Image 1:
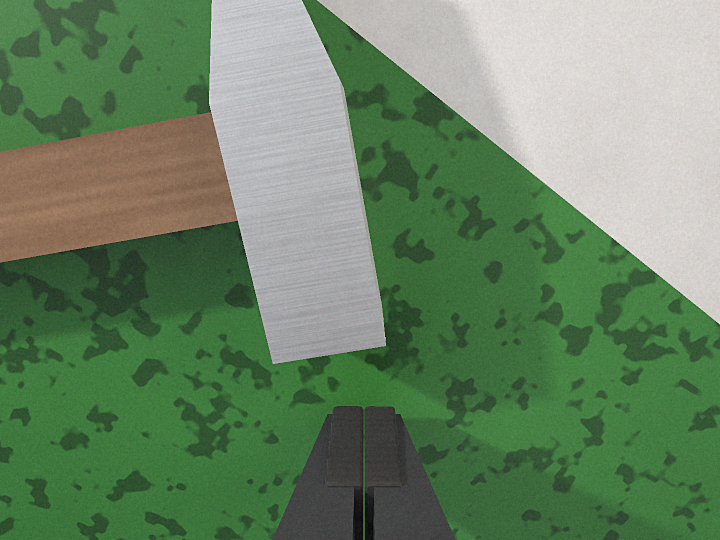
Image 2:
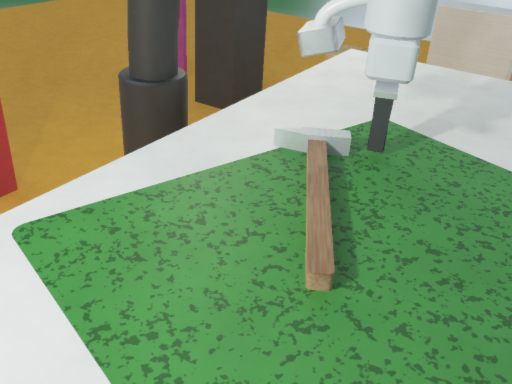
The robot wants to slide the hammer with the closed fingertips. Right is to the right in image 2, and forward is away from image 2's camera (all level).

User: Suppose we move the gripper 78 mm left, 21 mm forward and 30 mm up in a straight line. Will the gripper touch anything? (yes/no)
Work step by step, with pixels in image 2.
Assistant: Path of the gripper's tip: [375, 148] to [302, 111]
Height above the table: 6 mm to 36 mm
After 21 mm, a finger hits the hammer at [350, 134].
Answer: yes
